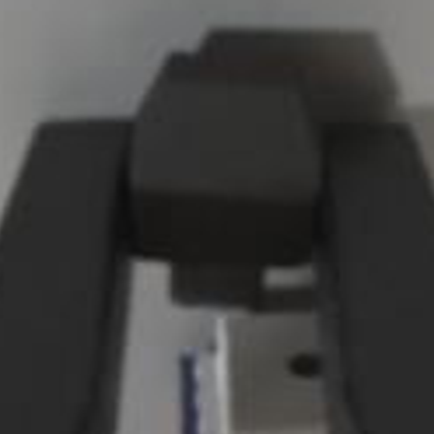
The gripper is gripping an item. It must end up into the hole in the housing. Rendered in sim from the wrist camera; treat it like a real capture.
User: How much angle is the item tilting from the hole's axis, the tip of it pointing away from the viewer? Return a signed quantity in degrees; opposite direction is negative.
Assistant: -1
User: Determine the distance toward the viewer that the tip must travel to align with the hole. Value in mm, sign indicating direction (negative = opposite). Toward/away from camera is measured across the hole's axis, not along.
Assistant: 2.5
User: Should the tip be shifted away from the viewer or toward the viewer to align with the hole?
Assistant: toward
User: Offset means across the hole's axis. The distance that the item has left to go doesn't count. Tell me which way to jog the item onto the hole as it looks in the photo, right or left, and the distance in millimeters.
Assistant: Right, 11.0 millimeters
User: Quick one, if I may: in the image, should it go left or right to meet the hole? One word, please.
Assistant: right
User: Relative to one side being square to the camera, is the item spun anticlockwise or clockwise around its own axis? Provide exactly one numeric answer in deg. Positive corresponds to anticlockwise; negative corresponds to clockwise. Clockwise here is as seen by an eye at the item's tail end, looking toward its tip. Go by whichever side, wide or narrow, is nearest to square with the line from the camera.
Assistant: 3
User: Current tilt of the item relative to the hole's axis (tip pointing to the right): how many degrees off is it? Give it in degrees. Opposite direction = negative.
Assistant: -3
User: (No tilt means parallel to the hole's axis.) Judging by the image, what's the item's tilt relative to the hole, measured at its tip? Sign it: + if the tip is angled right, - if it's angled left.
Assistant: -3°
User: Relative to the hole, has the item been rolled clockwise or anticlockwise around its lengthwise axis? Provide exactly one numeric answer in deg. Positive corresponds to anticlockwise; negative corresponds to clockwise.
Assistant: -4
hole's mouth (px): (335, 363)
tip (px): (214, 300)
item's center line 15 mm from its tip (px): (225, 166)
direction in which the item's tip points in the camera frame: [-0.06, 0.90, 0.43]
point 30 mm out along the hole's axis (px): (370, 81)
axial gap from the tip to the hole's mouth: 4.6 mm
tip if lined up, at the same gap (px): (340, 329)
